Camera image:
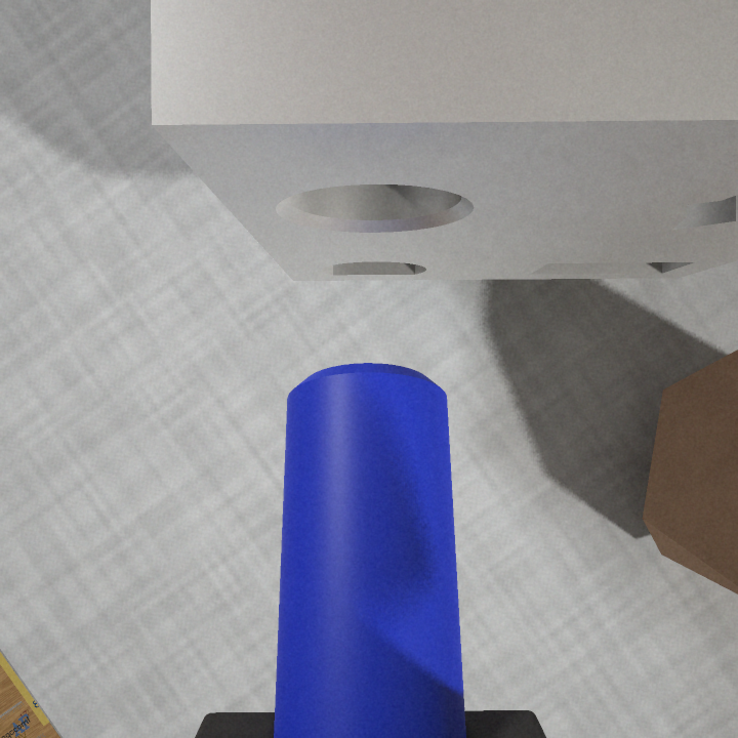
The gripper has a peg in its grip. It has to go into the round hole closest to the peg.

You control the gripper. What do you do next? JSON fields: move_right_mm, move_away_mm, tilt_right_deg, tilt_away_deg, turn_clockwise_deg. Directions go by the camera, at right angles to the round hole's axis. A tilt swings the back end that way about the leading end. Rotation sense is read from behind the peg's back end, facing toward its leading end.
{"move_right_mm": 1.1, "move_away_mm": -6.0, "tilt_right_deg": 0, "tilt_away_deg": 22, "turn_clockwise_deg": 0}
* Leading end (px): [367, 387]
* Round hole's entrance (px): [374, 212]
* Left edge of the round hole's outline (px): [288, 212]
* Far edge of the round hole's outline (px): [374, 230]
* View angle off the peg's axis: 69.9 degrees
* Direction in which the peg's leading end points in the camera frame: [-0.01, -0.93, 0.37]
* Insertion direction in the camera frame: [-0.01, -1.00, 0.00]
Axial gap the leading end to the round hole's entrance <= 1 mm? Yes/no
No
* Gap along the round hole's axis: 21.7 mm
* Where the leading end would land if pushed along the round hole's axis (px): [366, 223]
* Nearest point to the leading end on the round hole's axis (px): [375, 388]
